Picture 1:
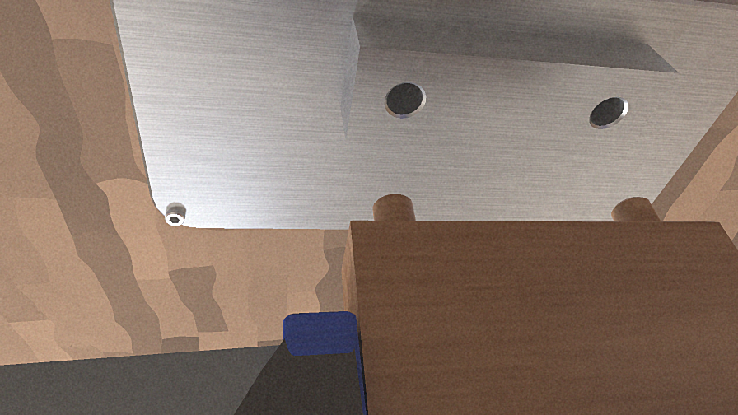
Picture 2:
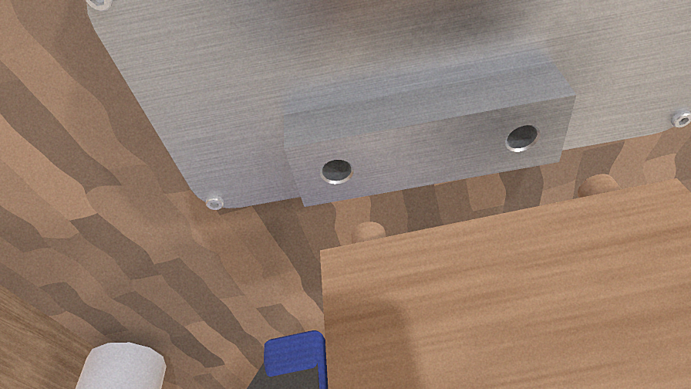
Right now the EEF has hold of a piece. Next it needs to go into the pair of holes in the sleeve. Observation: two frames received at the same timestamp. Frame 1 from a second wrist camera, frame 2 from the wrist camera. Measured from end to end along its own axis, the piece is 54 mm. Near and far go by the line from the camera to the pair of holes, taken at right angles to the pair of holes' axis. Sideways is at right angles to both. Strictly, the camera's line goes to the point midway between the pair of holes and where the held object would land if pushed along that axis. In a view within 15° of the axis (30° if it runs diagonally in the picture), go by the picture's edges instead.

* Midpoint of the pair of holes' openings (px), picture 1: (511, 107)
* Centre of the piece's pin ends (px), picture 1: (515, 205)
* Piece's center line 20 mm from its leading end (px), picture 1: (550, 303)
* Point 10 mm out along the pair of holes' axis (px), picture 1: (528, 136)
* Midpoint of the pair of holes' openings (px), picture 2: (428, 155)
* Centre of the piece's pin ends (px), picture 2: (479, 209)
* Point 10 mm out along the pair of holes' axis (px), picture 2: (438, 184)
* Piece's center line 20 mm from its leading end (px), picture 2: (514, 288)
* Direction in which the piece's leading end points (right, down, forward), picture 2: [-0.09, -0.65, 0.75]
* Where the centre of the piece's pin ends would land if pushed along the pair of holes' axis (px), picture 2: (450, 134)
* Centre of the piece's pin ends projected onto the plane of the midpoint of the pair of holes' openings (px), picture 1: (479, 128)

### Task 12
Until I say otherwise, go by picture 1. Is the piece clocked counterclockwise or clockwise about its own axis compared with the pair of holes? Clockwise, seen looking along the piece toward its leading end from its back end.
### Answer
Counterclockwise

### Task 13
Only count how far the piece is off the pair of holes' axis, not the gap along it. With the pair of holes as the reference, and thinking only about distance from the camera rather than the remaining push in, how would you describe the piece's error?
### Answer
Further from the camera than the target

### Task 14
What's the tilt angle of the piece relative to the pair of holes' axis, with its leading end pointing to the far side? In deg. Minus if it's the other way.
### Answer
-4.7

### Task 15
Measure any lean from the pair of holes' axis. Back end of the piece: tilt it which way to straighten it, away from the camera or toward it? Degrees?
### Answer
Toward the camera, 4.7°

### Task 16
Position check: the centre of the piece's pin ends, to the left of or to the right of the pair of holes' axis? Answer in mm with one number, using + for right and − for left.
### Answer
-8

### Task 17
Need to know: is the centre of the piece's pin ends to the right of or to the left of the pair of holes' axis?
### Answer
Left

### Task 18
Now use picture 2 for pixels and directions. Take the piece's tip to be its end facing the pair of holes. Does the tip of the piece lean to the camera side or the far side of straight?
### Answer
It leans to the far side, by 6.4°.
